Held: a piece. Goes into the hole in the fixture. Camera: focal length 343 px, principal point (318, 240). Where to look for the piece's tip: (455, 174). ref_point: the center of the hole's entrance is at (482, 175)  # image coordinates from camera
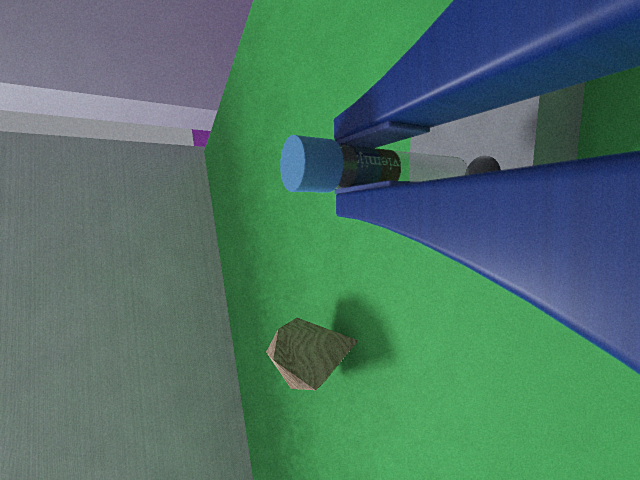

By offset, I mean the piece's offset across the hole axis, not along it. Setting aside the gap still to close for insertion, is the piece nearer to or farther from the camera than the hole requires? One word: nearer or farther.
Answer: nearer

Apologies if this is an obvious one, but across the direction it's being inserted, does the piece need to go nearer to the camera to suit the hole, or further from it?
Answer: further
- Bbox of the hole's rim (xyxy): [464, 155, 501, 195]
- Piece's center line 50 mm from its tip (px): (341, 167)
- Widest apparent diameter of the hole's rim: 41 px
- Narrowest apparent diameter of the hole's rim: 35 px
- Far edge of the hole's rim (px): (464, 174)
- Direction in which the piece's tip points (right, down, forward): [0.86, -0.05, 0.50]
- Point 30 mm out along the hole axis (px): (429, 172)
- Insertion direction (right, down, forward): [0.86, -0.06, 0.50]
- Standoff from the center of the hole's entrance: 20.4 mm
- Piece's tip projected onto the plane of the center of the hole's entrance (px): (489, 176)
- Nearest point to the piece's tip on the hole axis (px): (447, 173)
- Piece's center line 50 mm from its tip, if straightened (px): (341, 168)
